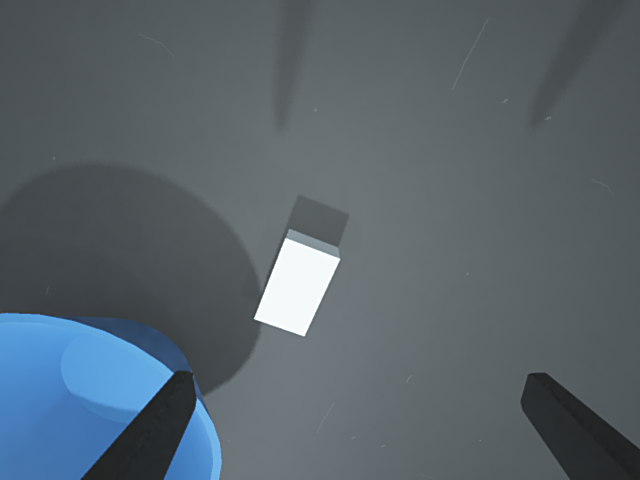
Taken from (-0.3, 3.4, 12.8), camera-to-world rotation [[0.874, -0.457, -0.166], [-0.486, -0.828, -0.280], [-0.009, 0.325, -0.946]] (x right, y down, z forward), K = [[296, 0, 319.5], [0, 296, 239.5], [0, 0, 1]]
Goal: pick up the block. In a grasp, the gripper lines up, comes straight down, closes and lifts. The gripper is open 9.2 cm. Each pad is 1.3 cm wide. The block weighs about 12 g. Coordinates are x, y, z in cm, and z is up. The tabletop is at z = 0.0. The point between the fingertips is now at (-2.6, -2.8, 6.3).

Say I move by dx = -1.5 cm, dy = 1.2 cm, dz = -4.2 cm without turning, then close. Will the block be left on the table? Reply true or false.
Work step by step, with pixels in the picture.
Open fingertips: (190, 299) and (414, 299)
Their height above the table: 2.1 cm
Way in: clear.
Between the pads: nothing. They close 0.7 cm short of it.
Answer: true
